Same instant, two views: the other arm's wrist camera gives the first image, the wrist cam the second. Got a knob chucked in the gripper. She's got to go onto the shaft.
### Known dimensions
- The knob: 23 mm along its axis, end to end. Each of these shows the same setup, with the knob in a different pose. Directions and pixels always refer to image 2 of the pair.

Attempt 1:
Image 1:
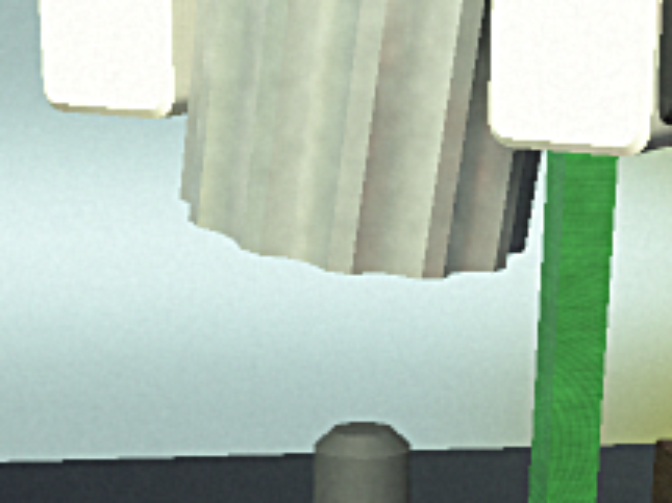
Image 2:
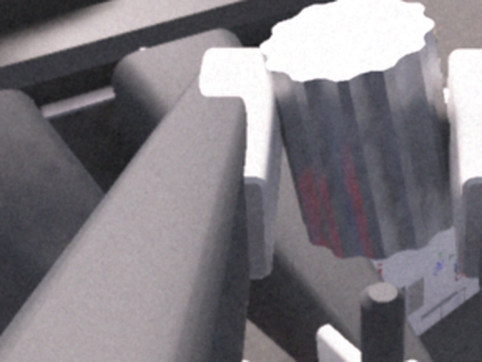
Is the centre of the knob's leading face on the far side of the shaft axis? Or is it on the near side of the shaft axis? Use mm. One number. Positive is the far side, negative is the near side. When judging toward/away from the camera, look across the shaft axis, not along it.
+1.1

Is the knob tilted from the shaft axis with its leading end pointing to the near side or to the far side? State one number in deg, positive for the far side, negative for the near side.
-2
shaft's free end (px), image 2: [382, 291]

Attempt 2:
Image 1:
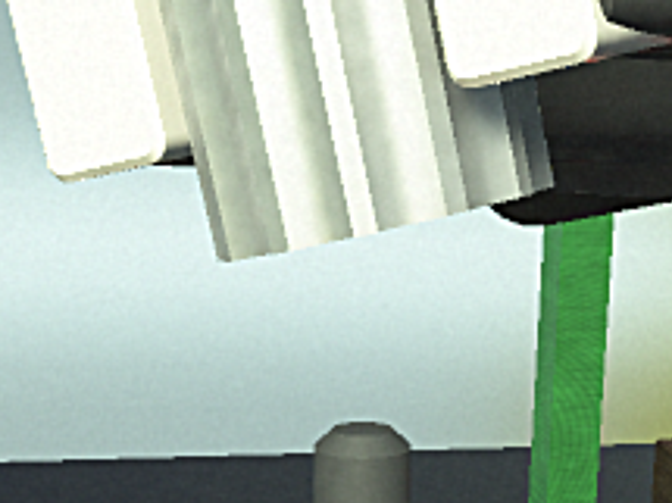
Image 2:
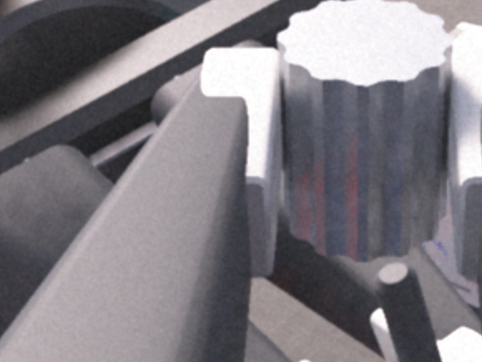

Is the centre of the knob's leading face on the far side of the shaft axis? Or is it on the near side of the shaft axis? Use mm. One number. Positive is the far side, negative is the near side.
-0.9
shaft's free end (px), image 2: [393, 272]
